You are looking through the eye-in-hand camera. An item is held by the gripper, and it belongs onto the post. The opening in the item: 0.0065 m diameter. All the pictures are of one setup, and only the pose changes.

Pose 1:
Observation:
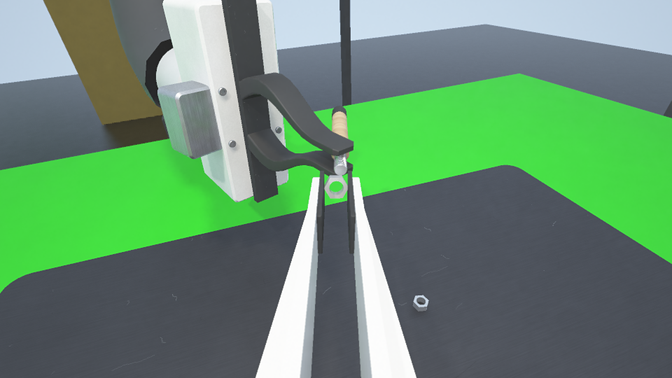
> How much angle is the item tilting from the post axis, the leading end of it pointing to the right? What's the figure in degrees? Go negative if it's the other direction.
-3.7

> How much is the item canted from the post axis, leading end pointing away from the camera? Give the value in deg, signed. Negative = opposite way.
17.5

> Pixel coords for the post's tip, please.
(340, 170)

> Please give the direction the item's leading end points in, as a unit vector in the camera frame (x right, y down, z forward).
[-0.06, -0.26, 0.96]

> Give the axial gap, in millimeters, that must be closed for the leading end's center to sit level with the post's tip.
1.7 mm

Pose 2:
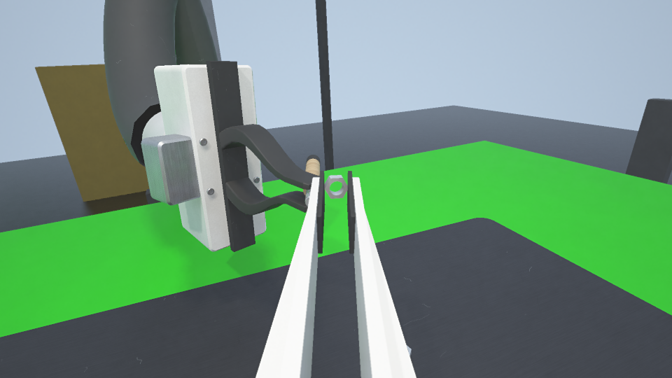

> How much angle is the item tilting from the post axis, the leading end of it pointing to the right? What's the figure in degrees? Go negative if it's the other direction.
-5.5

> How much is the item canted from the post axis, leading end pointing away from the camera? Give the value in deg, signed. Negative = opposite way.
2.1

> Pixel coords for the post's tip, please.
(311, 202)

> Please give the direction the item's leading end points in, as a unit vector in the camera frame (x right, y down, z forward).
[-0.15, -0.30, 0.94]

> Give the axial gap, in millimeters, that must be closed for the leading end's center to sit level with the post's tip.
3.6 mm

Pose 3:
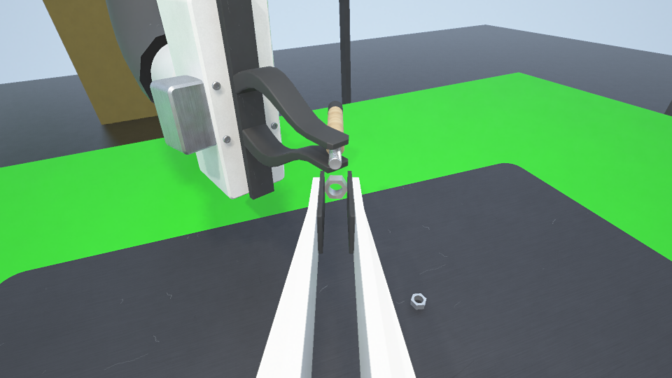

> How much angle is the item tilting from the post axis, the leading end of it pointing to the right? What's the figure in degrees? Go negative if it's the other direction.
3.1

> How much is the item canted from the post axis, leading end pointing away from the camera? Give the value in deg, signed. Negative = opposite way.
0.9

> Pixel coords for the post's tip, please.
(335, 164)

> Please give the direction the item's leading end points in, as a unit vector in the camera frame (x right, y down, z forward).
[0.05, -0.52, 0.85]

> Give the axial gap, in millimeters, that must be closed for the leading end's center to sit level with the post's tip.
0.4 mm

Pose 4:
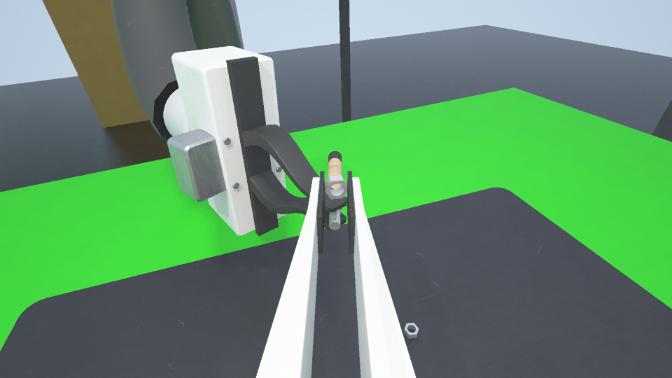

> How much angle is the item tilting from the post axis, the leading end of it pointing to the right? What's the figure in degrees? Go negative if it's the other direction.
-9.6

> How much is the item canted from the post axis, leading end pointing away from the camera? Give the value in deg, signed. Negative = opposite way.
-0.7

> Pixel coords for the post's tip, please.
(334, 225)

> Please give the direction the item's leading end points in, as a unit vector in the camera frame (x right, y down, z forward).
[-0.17, -0.55, 0.82]

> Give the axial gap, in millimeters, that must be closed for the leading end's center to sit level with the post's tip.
1.0 mm

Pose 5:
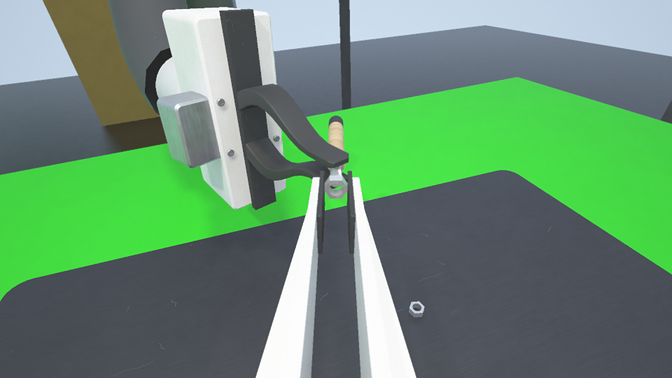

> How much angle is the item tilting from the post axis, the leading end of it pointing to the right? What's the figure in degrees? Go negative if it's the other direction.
0.0

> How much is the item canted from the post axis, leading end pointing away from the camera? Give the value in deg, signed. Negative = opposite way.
0.0

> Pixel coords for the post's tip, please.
(335, 182)

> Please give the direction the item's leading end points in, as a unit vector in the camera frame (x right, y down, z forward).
[0.00, -0.54, 0.84]

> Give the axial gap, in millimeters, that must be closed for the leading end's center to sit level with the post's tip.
1.5 mm

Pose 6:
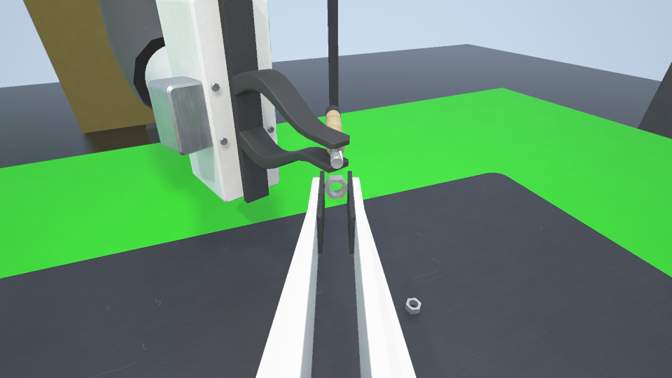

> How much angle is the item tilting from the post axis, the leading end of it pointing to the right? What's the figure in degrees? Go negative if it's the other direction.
-2.3

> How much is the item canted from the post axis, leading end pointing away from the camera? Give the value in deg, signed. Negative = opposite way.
2.4

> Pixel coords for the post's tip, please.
(337, 163)

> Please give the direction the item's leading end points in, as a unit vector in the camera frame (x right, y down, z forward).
[-0.07, -0.47, 0.88]

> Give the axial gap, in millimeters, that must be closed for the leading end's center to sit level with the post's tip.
1.4 mm
